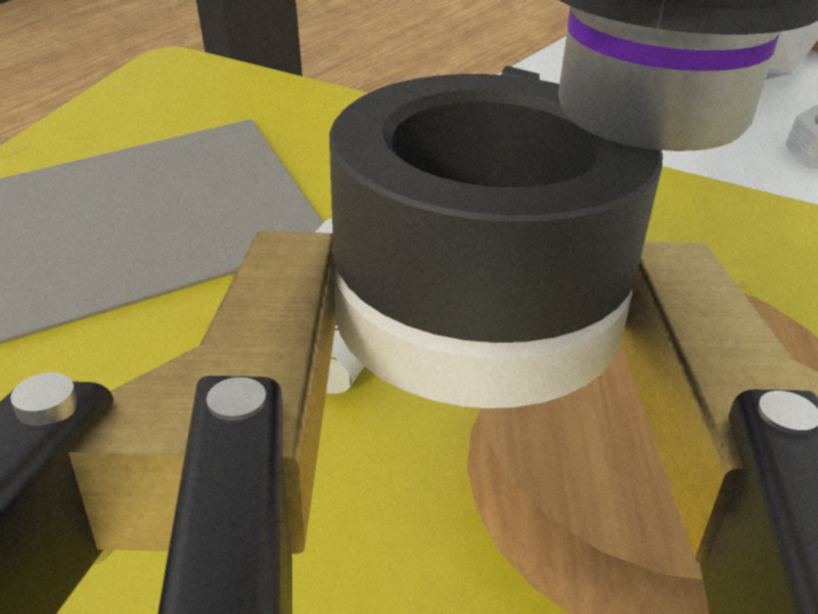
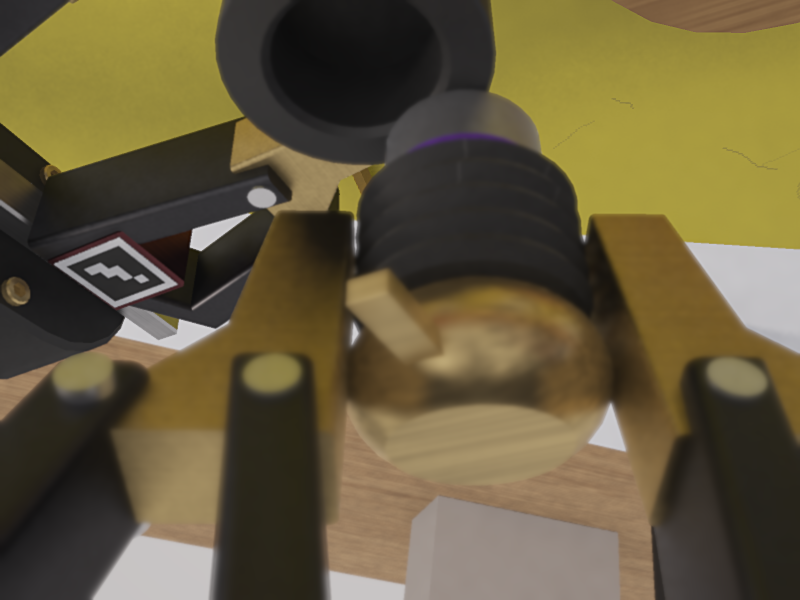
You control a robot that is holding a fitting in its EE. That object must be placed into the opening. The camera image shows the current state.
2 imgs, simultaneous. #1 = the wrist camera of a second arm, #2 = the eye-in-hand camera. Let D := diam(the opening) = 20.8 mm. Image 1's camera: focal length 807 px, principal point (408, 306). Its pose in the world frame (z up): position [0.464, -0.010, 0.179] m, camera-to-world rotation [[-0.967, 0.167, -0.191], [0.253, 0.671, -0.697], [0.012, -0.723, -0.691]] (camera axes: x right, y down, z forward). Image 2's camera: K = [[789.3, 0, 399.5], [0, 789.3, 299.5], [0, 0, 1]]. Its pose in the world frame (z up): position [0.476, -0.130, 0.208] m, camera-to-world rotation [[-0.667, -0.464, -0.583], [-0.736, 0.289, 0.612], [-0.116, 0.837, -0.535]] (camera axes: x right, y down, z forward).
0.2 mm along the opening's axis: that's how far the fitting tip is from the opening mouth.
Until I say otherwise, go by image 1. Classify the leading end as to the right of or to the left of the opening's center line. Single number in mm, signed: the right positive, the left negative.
15.6
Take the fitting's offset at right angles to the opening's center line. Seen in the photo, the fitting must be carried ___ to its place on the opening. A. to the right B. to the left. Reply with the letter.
B
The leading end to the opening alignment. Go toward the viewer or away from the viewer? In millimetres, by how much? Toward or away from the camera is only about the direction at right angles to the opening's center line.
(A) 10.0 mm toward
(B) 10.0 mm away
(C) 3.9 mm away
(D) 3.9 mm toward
A
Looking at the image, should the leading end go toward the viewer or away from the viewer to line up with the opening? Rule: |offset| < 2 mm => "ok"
Toward
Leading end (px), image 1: (651, 111)
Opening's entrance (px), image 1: (494, 133)
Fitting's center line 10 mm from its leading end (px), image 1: (672, 16)
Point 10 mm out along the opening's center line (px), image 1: (504, 33)
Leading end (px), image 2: (461, 146)
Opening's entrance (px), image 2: (356, 68)
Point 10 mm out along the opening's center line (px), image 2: (353, 126)
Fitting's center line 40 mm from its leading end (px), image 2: (478, 419)
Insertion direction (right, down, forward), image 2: [0.00, -0.82, 0.57]
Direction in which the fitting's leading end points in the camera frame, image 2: [0.00, -0.82, 0.57]
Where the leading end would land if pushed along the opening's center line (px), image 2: (461, 145)
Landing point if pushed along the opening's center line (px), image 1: (651, 112)
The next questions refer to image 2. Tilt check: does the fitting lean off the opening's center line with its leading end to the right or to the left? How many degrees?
0°
